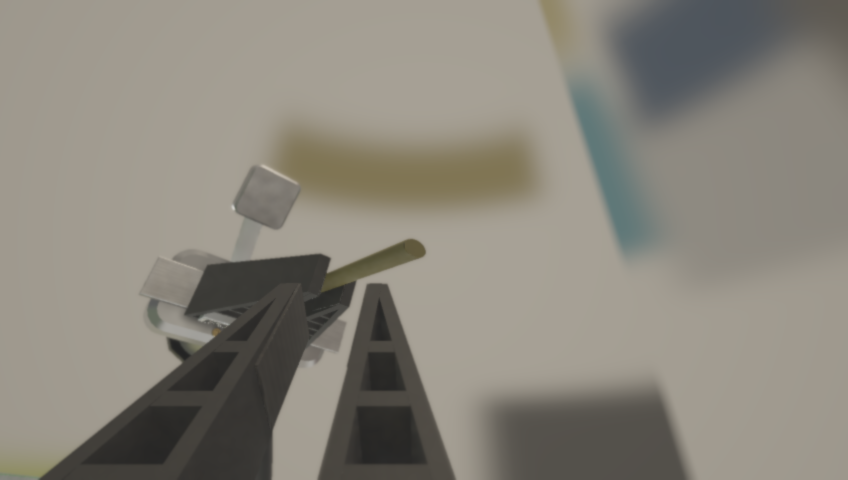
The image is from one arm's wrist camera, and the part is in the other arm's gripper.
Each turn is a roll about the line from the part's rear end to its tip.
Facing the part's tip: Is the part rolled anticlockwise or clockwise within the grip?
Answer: anticlockwise
